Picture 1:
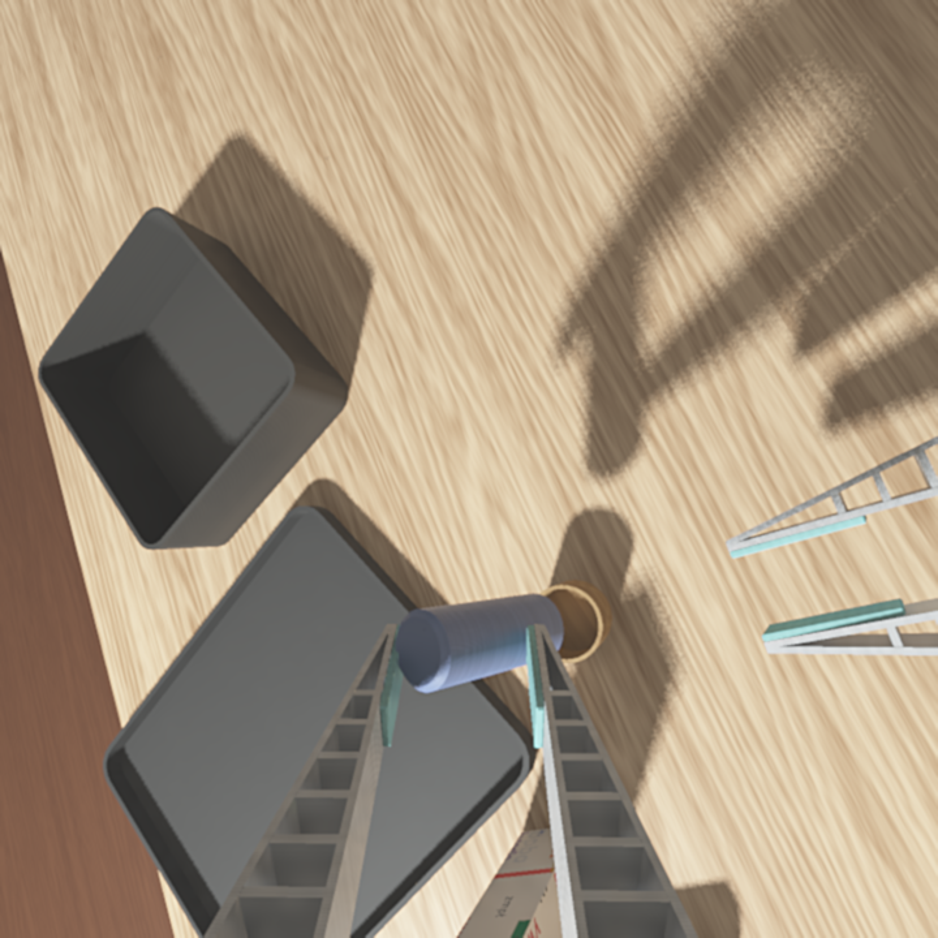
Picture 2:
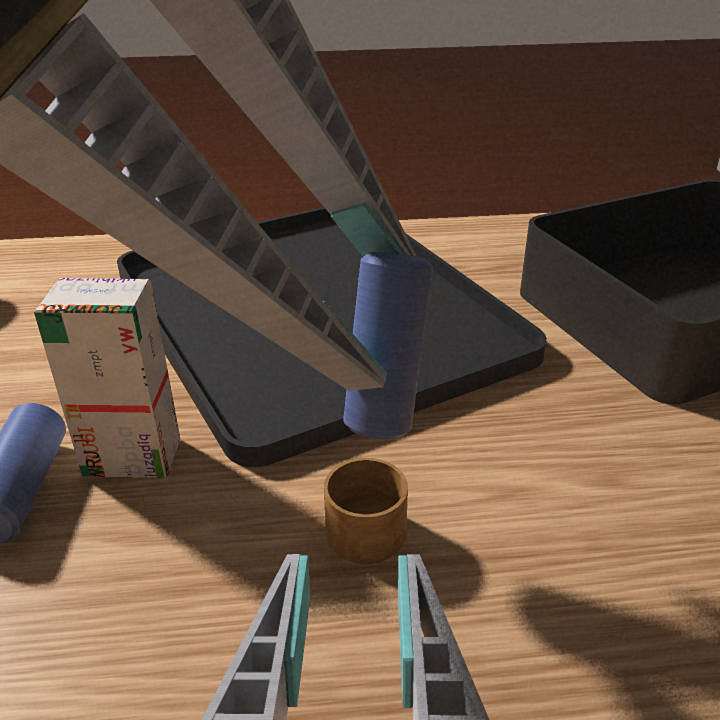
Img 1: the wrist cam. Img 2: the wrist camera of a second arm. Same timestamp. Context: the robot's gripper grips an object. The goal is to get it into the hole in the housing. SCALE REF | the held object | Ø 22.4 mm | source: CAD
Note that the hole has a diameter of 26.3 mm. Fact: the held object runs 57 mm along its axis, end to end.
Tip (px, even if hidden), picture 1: (539, 625)
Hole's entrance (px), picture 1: (563, 623)
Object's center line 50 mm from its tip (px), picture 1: (434, 647)
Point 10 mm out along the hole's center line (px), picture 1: (557, 628)
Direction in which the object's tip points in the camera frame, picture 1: [0.68, 0.06, 0.73]
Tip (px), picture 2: (376, 428)
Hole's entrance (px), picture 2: (365, 486)
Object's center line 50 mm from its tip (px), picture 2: (395, 277)
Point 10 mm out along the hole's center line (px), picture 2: (365, 464)
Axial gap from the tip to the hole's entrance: 23.9 mm
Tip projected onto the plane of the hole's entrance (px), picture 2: (376, 482)
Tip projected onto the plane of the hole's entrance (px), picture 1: (556, 615)

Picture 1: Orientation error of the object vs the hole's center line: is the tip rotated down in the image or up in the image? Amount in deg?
0°

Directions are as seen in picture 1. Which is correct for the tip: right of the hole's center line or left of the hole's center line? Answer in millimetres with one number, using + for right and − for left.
-2.9

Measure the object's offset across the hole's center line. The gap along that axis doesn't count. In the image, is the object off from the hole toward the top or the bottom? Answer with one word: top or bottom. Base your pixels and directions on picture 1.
top

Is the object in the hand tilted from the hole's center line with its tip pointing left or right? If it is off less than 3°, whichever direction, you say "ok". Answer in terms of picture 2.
Left

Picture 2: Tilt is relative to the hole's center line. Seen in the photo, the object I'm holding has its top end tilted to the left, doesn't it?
No
